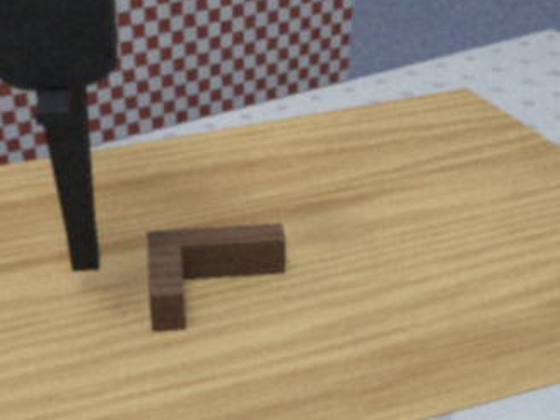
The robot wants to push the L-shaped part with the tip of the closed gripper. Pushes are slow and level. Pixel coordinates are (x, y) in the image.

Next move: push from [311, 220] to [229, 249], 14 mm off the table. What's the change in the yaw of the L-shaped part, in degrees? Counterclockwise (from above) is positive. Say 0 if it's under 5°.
-20
